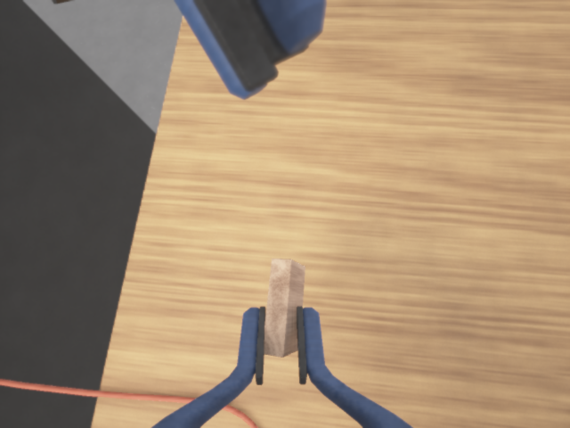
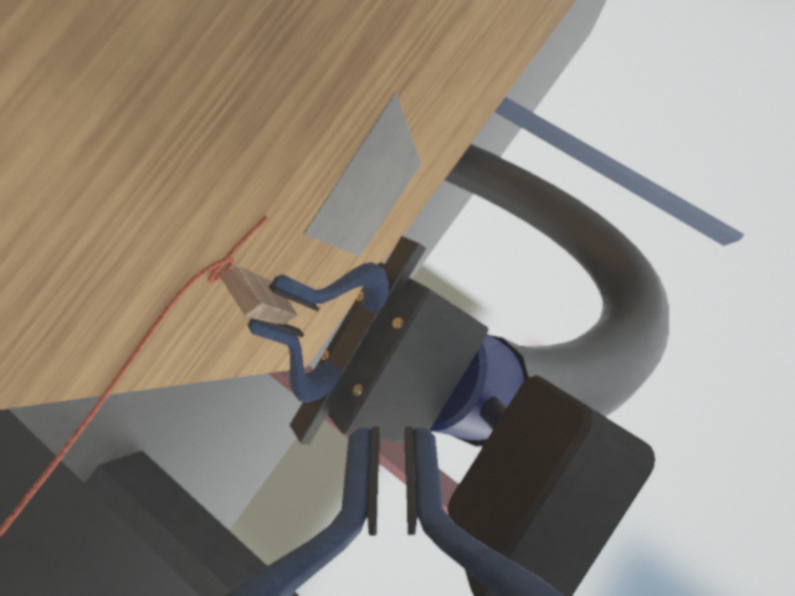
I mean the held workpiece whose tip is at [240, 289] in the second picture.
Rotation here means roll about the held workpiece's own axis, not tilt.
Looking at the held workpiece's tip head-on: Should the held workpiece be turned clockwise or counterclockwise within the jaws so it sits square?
Counterclockwise
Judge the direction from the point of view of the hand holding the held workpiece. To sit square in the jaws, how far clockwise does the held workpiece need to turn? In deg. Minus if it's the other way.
21
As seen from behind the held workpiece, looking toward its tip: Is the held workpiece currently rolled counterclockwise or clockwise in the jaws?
Counterclockwise
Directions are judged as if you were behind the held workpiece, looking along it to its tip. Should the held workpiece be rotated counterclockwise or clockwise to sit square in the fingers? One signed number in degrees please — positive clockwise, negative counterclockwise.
21
